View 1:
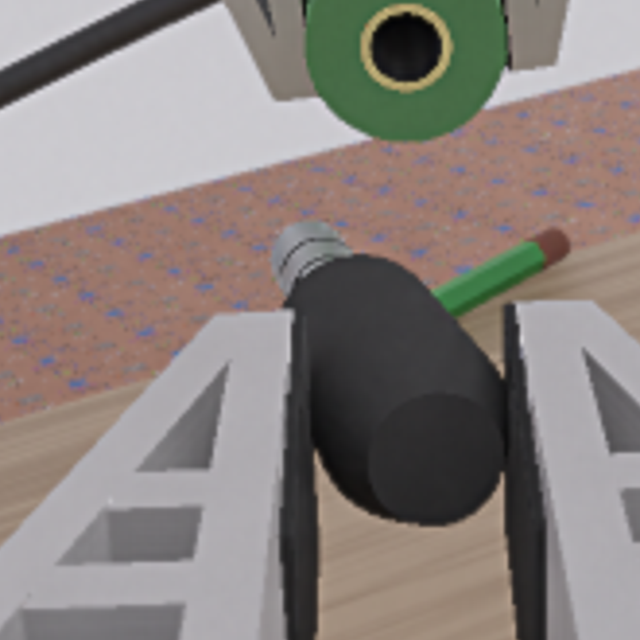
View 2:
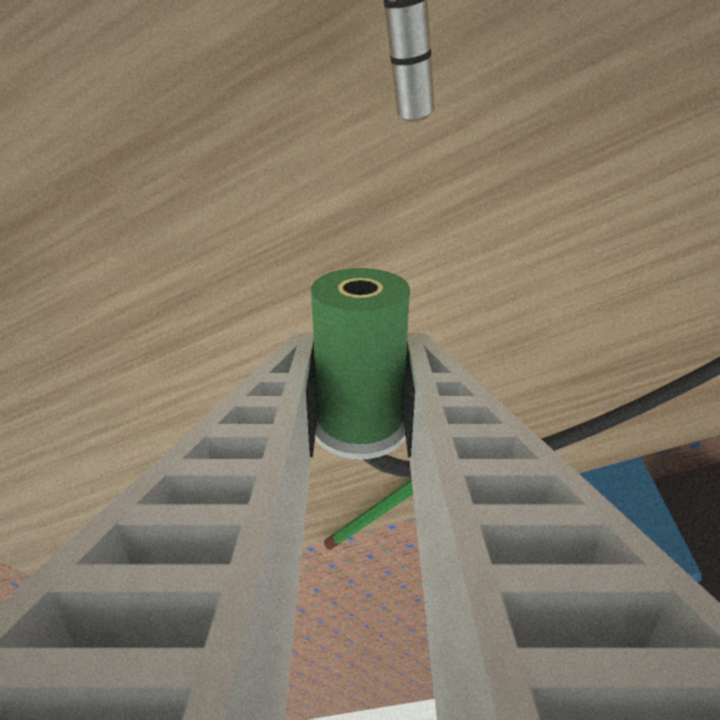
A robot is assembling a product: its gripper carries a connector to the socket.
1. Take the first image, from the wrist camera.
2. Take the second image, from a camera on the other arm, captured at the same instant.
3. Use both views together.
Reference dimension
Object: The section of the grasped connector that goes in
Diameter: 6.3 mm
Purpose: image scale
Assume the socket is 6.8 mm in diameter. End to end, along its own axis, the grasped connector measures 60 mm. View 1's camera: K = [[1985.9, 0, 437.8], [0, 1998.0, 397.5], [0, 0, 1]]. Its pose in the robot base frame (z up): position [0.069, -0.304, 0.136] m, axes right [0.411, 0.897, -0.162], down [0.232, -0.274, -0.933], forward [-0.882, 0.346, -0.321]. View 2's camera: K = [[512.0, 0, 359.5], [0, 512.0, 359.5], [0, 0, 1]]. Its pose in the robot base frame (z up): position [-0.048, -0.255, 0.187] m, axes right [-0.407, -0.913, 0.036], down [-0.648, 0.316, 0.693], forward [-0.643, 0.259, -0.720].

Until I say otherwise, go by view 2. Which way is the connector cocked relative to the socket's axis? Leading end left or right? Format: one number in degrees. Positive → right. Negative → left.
+9
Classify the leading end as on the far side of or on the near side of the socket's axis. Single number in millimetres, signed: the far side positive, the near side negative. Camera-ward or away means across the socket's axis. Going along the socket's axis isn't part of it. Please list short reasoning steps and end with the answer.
View 2: leading end at x=416, y=116, socket at x=360, y=287
View 1: leading end at x=308, y=257, socket at x=406, y=47
Let g be the gap along the axis, d the offset away from view 2's camera, and s the offset to the right in view 2
s ≈ 9.1 mm
In view 2 it looks 28.7 mm out along the axis: 0.9 g + 0.43 d - 0.02 s = 28.7
In view 1 it looks 16.3 mm out along the axis: 0.33 g + 0.94 d + 0.02 s = 16.3
Solving: g = 28.7 mm, d = 7.1 mm
Final answer: +7.1
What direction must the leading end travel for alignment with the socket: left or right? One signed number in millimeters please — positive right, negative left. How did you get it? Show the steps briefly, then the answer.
Leading end at x=416, y=116, socket at x=360, y=287
Gap along the axis ≈ 28.7 mm
Pushed straight in, it lands at x=407, y=273
Its miss has a component of 46.9 px right
Scale that way ≈ 5.15 px/mm
Offset = 46.9 / 5.15 = 9.1 mm
Final answer: -9.1
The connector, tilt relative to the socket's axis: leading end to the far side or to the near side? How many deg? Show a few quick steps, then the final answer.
If it were straight, the connector would be seen about 82° from end-on
It's seen about 68° from end-on
Its back end leans 82 - 68 = 14° to the near side, so its leading end points to the far side
Final answer: 14 deg to the far side
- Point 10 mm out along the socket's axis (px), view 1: x=408, y=86
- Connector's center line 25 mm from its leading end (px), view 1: x=349, y=321
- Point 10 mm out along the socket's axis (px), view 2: x=360, y=236
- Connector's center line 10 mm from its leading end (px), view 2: x=410, y=50
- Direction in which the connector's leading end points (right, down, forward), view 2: [0.17, 0.67, 0.72]
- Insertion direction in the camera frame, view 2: [0.00, 0.84, 0.55]
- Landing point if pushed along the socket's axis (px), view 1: x=315, y=125
